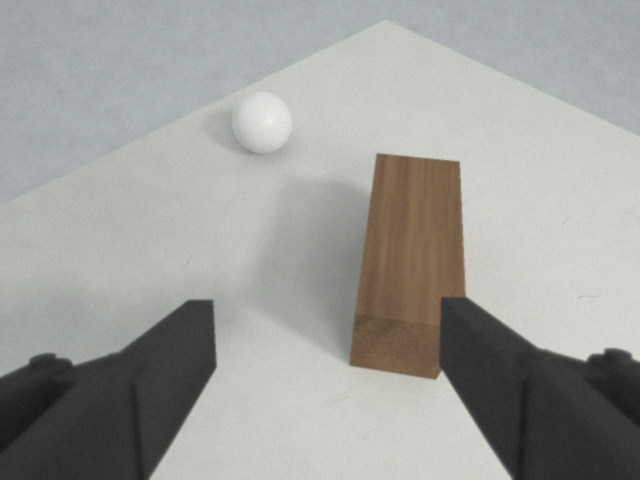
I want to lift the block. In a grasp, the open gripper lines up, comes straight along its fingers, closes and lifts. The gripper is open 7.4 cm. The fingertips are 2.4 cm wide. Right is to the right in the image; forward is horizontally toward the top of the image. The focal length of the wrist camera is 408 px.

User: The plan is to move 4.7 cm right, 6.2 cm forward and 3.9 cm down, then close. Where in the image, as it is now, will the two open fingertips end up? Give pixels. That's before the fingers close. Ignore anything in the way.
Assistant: (346, 248) and (496, 246)

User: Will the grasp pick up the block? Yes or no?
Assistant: Yes

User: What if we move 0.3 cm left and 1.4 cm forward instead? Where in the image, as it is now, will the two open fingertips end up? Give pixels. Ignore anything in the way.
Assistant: (212, 297) and (423, 295)

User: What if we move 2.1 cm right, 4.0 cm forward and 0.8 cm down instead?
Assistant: (286, 250) and (470, 248)

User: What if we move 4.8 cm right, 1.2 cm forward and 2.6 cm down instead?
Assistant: (355, 331) and (542, 330)

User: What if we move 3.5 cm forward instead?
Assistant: (229, 247) and (423, 245)
